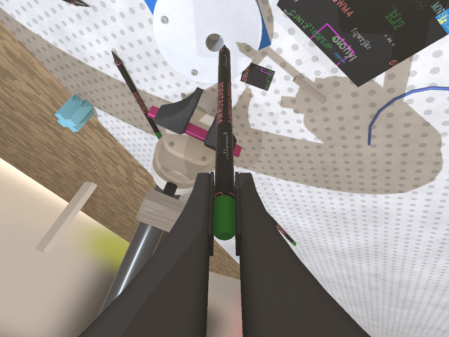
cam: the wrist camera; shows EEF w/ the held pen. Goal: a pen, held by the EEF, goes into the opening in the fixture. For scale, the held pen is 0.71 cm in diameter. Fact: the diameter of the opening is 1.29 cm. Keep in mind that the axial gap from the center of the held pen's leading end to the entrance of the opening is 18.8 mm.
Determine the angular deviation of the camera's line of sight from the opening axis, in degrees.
22 deg
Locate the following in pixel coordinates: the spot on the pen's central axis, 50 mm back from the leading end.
(224,84)
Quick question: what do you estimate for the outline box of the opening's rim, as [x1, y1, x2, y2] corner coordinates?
[205, 33, 223, 51]
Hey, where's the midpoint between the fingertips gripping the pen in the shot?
(224,184)
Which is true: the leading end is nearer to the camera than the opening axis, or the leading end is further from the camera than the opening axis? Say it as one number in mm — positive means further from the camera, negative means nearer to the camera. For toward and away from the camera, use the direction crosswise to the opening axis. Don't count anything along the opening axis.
-6.7
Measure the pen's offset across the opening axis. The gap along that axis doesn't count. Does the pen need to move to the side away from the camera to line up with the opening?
Yes
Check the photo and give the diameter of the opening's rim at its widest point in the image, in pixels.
18 px
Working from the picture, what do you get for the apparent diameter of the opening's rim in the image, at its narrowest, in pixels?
17 px
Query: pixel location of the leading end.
(224,45)
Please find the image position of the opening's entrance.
(214,43)
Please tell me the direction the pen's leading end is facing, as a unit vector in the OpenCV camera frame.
[0.00, -0.74, 0.68]
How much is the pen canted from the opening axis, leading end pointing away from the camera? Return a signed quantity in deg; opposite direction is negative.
0
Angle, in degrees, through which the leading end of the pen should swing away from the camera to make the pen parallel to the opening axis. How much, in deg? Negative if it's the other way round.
0
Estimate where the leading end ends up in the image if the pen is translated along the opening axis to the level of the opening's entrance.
(224,33)
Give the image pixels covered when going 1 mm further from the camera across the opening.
1.4
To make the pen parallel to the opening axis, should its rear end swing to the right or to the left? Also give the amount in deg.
0 deg
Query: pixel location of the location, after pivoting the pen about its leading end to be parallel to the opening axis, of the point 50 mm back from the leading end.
(224,84)
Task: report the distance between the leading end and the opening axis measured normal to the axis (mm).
9.5 mm
